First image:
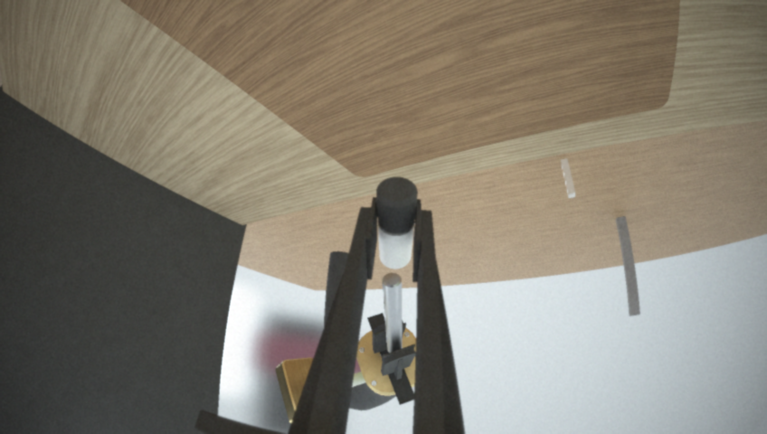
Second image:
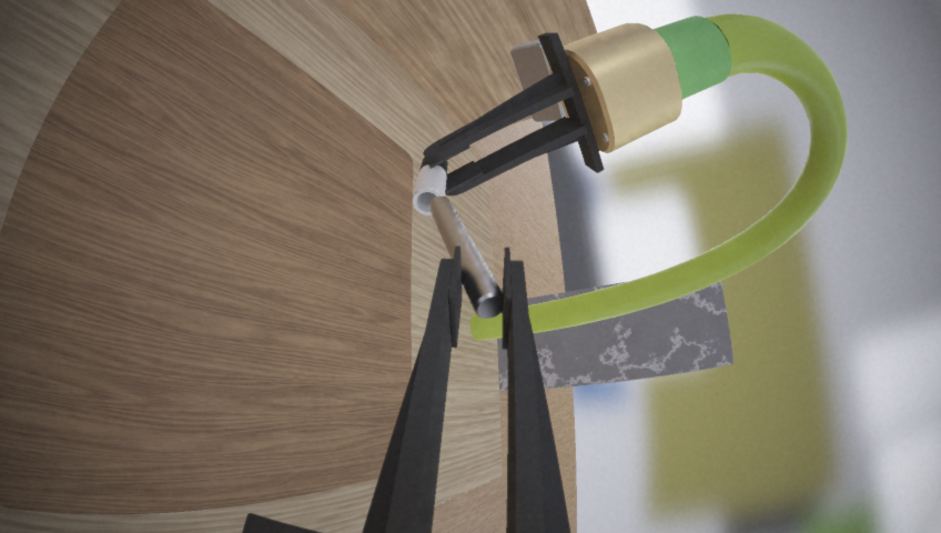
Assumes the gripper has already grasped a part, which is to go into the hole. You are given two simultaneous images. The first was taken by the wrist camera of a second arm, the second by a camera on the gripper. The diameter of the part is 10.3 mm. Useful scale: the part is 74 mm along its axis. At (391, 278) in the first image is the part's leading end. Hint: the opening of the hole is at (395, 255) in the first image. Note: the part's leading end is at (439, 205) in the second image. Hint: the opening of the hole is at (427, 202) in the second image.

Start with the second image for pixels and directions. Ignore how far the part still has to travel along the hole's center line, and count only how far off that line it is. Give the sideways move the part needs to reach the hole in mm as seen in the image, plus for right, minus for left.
-5.7 mm
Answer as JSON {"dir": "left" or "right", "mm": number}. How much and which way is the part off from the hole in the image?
{"dir": "right", "mm": 5.7}
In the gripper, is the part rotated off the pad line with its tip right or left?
left
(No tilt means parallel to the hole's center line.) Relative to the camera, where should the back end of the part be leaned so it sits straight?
Away from the camera
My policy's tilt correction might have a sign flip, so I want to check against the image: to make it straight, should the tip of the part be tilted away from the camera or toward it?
The tip should be tilted toward the camera.
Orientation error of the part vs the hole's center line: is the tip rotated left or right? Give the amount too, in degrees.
left, 14.8 degrees
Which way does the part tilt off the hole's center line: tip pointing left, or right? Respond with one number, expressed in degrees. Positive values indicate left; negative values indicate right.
14.8
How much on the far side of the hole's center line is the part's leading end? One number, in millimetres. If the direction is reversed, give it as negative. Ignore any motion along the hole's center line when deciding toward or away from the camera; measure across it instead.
-5.5
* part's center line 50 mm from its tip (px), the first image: (394, 330)
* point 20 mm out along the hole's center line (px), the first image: (394, 273)
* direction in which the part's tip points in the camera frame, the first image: [-0.05, -0.80, -0.60]
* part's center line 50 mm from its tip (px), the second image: (469, 264)
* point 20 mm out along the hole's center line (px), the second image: (423, 224)
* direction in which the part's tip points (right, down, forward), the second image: [-0.28, -0.55, 0.79]
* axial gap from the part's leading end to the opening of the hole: 10.8 mm
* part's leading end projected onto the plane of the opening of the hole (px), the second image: (441, 194)
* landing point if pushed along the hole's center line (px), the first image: (391, 269)
